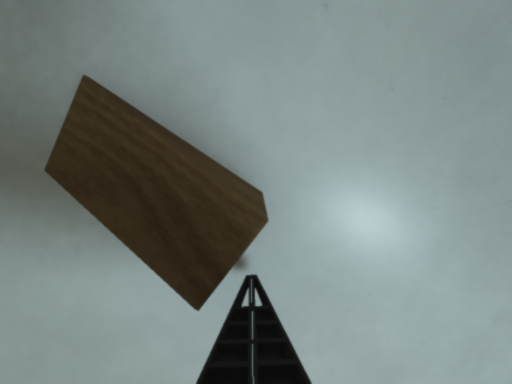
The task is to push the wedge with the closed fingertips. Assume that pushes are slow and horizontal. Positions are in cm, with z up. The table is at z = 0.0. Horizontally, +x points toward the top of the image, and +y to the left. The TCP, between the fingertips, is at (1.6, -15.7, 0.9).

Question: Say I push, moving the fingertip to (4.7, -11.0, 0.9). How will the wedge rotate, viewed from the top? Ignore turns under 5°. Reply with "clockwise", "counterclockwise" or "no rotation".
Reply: clockwise

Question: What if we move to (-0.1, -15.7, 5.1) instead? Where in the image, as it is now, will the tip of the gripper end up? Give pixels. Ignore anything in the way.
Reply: (252, 382)

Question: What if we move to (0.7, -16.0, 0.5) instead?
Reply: (255, 286)

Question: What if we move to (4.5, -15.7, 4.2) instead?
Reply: (251, 278)

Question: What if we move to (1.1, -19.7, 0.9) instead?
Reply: (314, 285)
